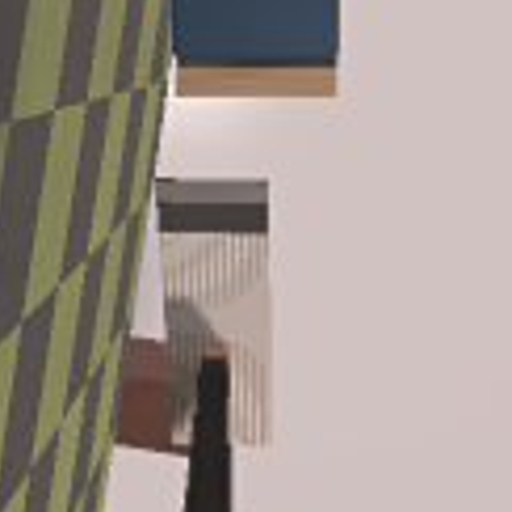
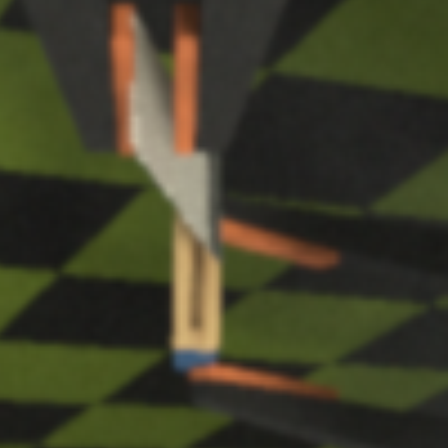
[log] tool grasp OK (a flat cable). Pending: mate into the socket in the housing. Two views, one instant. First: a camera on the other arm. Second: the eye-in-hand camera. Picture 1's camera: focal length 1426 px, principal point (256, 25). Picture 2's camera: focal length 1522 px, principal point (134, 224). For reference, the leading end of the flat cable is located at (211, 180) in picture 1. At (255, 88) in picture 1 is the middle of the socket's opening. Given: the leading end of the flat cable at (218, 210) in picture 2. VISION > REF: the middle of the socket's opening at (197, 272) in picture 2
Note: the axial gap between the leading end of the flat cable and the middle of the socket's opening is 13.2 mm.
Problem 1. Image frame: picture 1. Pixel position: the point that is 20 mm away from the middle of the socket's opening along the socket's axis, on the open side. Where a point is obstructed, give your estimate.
(255, 210)

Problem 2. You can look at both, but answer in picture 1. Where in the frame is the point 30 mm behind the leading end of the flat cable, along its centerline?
(217, 326)

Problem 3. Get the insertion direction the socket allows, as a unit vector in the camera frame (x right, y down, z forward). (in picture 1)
[0.00, -0.91, -0.42]

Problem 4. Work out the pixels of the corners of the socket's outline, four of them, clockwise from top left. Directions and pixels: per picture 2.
(192, 217), (203, 217), (202, 328), (190, 327)

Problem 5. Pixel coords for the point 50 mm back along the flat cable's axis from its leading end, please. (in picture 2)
(148, 102)

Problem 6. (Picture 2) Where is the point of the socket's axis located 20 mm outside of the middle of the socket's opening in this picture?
(199, 240)

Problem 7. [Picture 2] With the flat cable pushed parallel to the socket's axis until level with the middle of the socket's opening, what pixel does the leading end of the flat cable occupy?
(216, 233)

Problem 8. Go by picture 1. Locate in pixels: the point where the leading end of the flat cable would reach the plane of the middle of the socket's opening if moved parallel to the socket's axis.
(210, 97)

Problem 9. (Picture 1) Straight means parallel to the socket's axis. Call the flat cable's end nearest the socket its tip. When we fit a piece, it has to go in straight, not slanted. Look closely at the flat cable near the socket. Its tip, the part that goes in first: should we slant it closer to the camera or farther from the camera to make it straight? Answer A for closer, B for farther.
B

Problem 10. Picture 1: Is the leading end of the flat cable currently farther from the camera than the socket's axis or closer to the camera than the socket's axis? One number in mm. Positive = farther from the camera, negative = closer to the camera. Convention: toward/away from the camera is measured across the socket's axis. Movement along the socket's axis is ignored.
-2.8

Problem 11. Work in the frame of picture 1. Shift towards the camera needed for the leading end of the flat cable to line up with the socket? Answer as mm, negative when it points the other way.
-2.8

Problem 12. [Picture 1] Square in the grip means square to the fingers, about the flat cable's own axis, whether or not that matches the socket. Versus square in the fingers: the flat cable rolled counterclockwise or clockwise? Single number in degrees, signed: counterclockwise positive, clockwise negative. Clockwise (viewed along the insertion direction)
1

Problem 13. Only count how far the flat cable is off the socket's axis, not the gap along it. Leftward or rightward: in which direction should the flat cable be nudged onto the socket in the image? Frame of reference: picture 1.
Rightward

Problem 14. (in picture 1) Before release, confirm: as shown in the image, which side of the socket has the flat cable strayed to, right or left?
Left
